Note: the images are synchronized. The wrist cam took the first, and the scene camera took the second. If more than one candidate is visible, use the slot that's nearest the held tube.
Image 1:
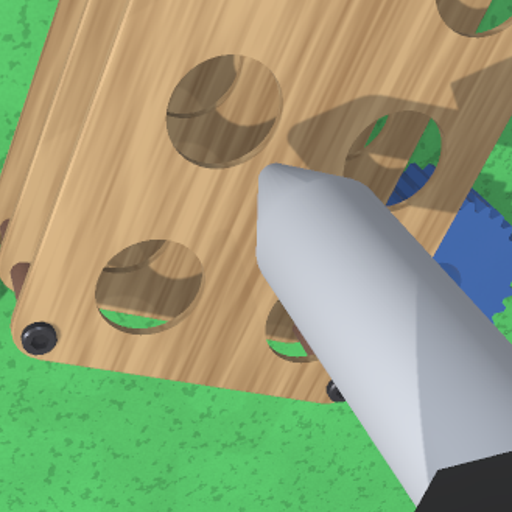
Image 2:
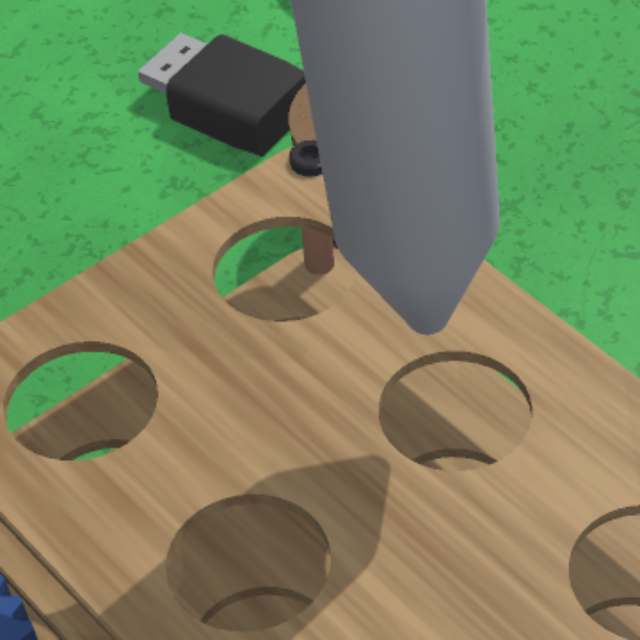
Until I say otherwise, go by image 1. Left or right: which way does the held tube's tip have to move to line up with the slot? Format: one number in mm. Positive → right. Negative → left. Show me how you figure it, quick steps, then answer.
Tip at (272, 176), slot at (225, 113)
Gap along the axis ≈ 19.3 mm
Pushed straight in, it lands at (236, 128)
Its miss has a component of 11.2 px right
Scale that way ≈ 5.48 px/mm
Offset = 11.2 / 5.48 = 2.0 mm
Answer: -2.0
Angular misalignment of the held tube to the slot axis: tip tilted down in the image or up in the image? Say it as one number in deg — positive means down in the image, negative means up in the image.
-3
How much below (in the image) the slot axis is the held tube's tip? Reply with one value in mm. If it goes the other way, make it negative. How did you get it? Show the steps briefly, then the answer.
Tip at (272, 176), slot at (225, 113)
Gap along the axis ≈ 19.3 mm
Pushed straight in, it lands at (236, 128)
Its miss has a component of 16.0 px down in the image
Scale that way ≈ 5.25 px/mm
Offset = 16.0 / 5.25 = 3.0 mm
Answer: +3.0
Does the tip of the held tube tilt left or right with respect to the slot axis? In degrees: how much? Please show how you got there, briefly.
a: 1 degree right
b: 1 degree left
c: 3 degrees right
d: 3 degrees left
Tip at (272, 176)
50 mm back along its center line: (428, 375)
If it were straight, that would be at (411, 361)
The difference has a component of 20.3 px right
At about 7.63 px/mm, that's 20.3 / 7.63 = 2.7 mm
Its back end leans asin(2.7 / 50) = 3° that way, so its tip points left
Answer: d
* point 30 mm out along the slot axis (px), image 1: (284, 192)
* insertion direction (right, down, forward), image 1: [-0.28, -0.52, 0.81]
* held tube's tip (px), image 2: (428, 319)
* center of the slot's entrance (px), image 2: (455, 409)
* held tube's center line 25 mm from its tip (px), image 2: (411, 180)
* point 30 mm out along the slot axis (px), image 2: (457, 258)
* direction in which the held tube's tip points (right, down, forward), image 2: [0.07, 0.57, 0.82]
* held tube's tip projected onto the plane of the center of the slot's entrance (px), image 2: (429, 413)
